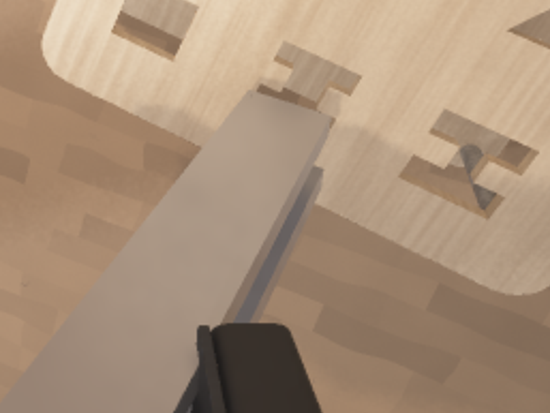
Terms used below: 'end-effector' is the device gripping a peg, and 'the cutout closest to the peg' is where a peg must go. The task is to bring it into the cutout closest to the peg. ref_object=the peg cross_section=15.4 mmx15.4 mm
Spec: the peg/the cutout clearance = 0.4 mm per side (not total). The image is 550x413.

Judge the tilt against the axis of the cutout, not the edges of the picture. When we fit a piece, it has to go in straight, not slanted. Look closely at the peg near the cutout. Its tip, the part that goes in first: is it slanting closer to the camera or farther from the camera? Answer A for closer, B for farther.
B

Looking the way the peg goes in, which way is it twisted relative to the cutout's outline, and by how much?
Counterclockwise, 19.4°

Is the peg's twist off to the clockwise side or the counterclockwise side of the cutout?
counterclockwise

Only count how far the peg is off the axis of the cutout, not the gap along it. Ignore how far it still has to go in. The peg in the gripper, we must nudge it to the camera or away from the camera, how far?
To the camera, 3.8 mm.

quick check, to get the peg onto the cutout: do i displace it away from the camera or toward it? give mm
toward the camera, 3.8 mm

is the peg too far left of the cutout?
yes

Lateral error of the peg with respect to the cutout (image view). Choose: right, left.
Left

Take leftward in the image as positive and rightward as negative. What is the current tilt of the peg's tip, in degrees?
-16.4°

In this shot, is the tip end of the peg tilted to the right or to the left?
It's tilted to the right.

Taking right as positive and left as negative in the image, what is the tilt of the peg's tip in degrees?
16.4°
